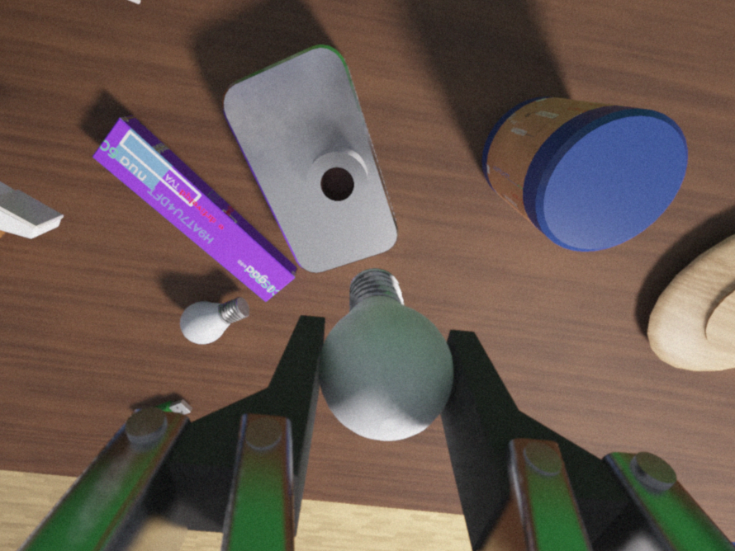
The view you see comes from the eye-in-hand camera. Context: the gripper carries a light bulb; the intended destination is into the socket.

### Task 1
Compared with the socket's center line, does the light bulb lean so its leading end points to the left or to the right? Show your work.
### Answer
Leading end at [373, 288]
30 mm back along its center line: [384, 367]
If it were straight, that would be at [379, 364]
The difference has a component of 5.7 px to the right
At about 4.86 px/mm, that's 5.7 / 4.86 = 1.2 mm
Its tail end leans asin(1.2 / 30) = 2° that way, so its leading end points to the left
So: left
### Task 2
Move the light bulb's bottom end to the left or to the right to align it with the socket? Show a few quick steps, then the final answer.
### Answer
Leading end at [373, 288], socket at [337, 184]
Gap along the axis ≈ 76.9 mm
Pushed straight in, it lands at [367, 202]
Its miss has a component of 31.2 px to the right
Scale that way ≈ 2.2 px/mm
Offset = 31.2 / 2.2 = 14.2 mm
So: left
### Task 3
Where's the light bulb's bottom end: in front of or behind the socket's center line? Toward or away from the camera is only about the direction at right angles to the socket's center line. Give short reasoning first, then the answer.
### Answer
Leading end at [373, 288], socket at [337, 184]
Gap along the axis ≈ 76.9 mm
Pushed straight in, it lands at [367, 202]
Its miss has a component of 16.2 px away from the viewer
Scale that way ≈ 2.19 px/mm
Offset = 16.2 / 2.19 = 7.4 mm
So: behind
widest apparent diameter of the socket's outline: 34 px
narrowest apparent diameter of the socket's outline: 33 px
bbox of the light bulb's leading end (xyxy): [349, 267, 397, 308]
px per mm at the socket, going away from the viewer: 2.2
